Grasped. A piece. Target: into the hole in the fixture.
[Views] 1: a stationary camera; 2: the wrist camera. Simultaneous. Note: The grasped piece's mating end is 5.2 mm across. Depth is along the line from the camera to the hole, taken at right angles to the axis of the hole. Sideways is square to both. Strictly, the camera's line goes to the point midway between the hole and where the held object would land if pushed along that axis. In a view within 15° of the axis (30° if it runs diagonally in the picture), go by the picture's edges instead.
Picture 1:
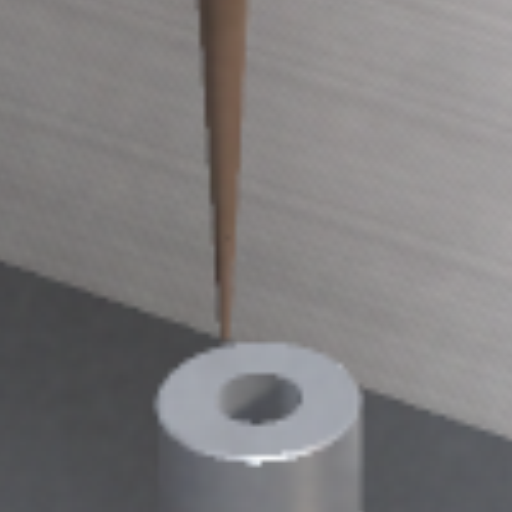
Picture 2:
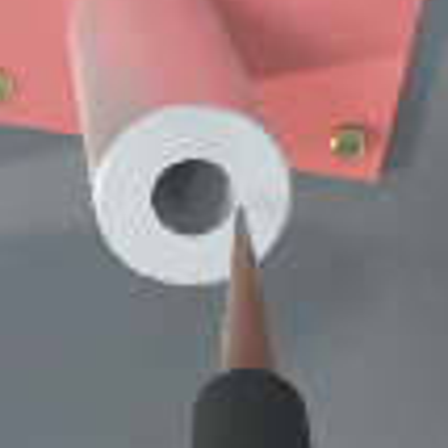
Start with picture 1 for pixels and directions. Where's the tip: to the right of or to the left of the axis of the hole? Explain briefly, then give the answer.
Tip at [224, 336], hole at [258, 398]
Gap along the axis ≈ 5.7 mm
Pushed straight in, it lands at [226, 383]
Its miss has a component of 31.4 px to the left
Scale that way ≈ 9.92 px/mm
Offset = 31.4 / 9.92 = 3.2 mm
Answer: left
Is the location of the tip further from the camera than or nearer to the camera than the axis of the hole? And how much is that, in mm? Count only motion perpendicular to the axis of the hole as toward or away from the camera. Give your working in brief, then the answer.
Picture 1: tip at [224, 336], hole at [258, 398]
Picture 2: tip at [241, 210], hole at [193, 197]
Let g be the gap along the axis, d the offset away from picture 1's camera, and s the offset to the right in picture 1
s ≈ -3.2 mm
In picture 1 it looks 6.3 mm out along the axis: 0.81 g + 0.58 d = 6.3
In picture 2 it looks 4.2 mm across the axis (right is positive): 0.59 d - 0.81 s = 4.2
Solving: g = 5.8 mm, d = 2.7 mm
Answer: further, 2.7 mm
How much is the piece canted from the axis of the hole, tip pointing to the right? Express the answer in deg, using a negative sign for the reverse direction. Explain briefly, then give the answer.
Tip at [224, 336]
30 mm back along its center line: [223, 109]
If it were straight, that would be at [216, 82]
The difference has a component of 6.5 px to the right
At about 10.38 px/mm, that's 6.5 / 10.38 = 0.6 mm
Its back end leans asin(0.6 / 30) = 1° that way, so its tip points to the left
Answer: -1
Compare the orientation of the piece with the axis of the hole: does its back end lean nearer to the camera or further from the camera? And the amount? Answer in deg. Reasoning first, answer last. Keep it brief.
Tip at [224, 336]
30 mm back along its center line: [223, 109]
If it were straight, that would be at [216, 82]
The difference has a component of 24.2 px nearer to the camera
At about 5.5 px/mm, that's 24.2 / 5.5 = 4.4 mm
Its back end leans asin(4.4 / 30) = 8° that way, so its tip points further from the camera
Answer: nearer, 8 deg
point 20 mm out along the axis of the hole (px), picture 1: [253, 232]
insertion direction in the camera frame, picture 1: [0.02, 0.82, 0.58]
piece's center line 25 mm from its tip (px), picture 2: [244, 301]
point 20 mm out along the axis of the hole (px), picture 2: [218, 278]
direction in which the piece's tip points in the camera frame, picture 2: [0.18, -0.24, 0.95]
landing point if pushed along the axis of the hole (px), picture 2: [233, 189]
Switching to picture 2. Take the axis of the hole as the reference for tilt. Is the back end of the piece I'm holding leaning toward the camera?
Yes.
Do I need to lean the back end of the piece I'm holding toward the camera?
No.
